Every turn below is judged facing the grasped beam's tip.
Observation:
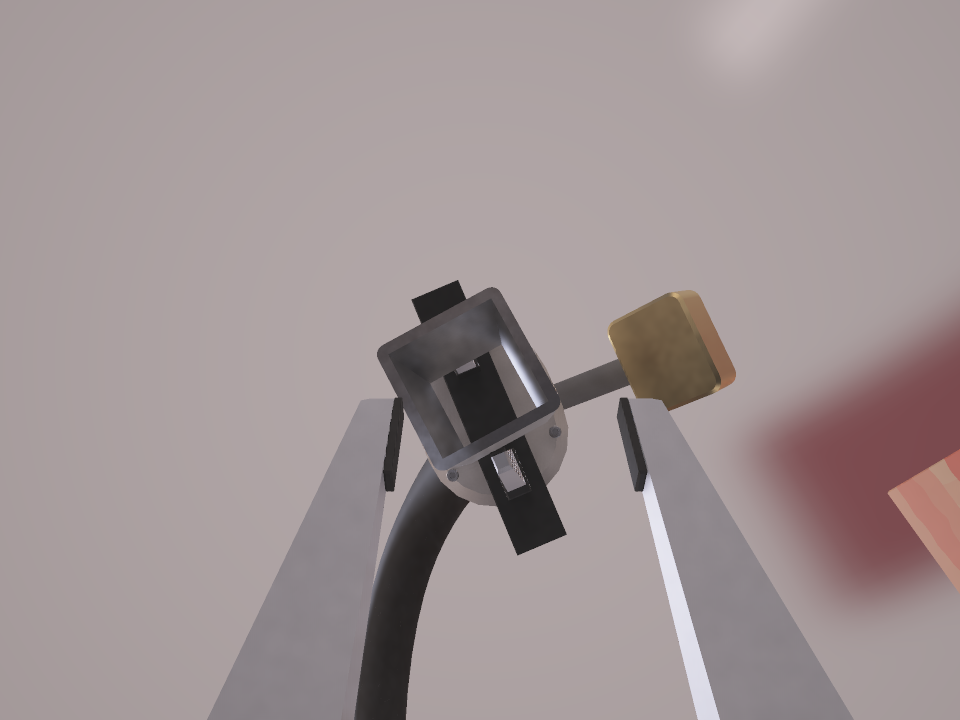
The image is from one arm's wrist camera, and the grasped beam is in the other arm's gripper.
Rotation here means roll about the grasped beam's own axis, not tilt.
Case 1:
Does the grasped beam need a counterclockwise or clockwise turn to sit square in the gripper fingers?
Clockwise
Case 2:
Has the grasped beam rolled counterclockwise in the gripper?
Yes
